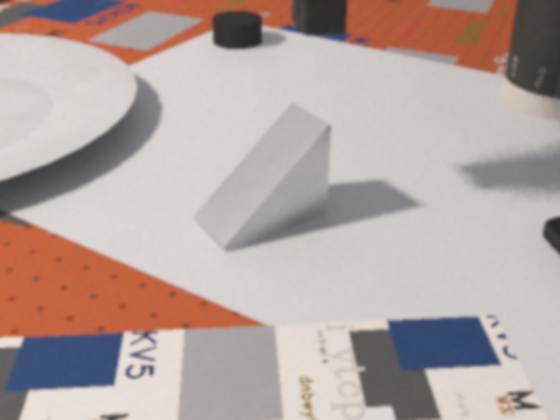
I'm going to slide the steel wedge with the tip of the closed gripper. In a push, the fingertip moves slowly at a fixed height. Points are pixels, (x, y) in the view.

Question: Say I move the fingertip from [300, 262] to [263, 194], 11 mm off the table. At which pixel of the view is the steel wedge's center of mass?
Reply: [275, 182]

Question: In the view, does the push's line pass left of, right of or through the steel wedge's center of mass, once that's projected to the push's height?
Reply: Left of it

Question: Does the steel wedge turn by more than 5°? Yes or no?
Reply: Yes
